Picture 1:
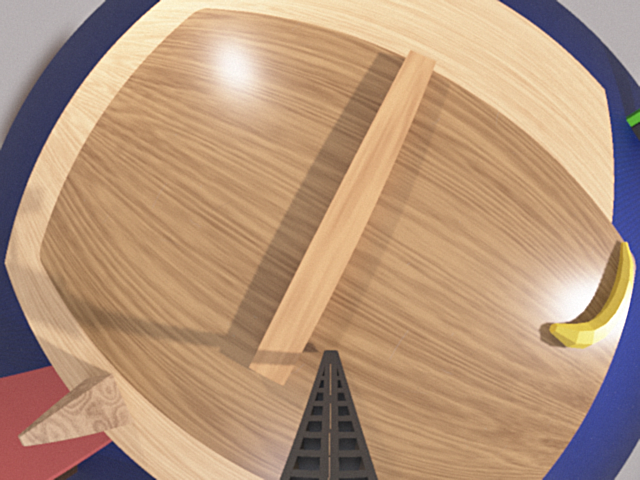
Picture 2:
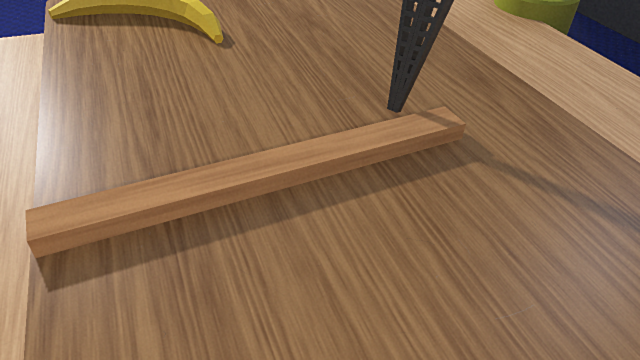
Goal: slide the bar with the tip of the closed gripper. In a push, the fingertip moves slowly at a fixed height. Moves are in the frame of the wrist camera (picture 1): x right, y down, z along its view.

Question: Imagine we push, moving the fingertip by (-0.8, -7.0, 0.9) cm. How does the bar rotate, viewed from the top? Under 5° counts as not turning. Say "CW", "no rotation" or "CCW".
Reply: CW
